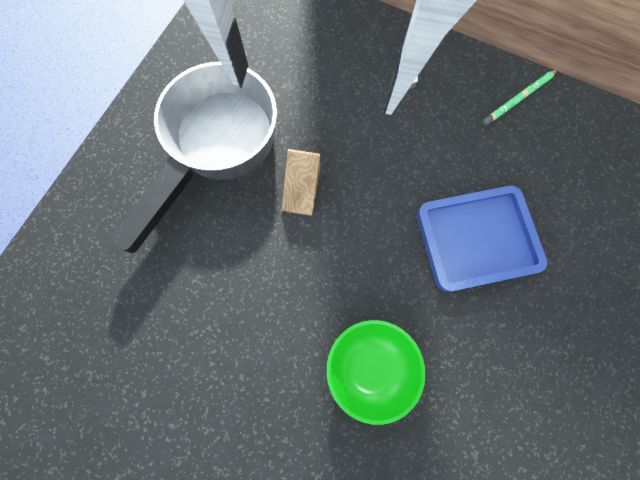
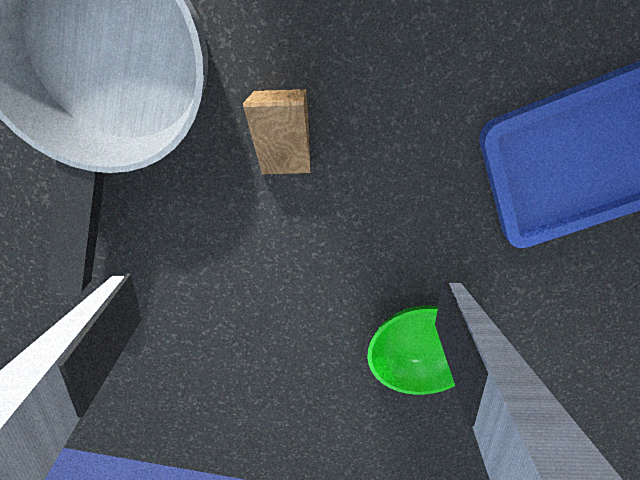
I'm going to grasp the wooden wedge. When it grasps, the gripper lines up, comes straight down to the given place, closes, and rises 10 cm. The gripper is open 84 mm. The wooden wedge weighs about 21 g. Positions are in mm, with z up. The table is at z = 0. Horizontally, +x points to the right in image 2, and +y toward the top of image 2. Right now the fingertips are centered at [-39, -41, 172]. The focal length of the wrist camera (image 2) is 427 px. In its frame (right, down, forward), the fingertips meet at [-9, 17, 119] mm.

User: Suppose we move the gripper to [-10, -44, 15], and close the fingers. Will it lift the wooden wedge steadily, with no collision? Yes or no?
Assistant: No

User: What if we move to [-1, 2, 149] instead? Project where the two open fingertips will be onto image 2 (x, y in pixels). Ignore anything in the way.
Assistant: [275, 124] and [578, 128]

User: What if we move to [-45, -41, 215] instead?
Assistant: [16, 429] and [457, 439]

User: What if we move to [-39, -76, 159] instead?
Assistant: [173, 357] and [415, 362]

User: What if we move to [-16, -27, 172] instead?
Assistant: [214, 255] and [534, 261]
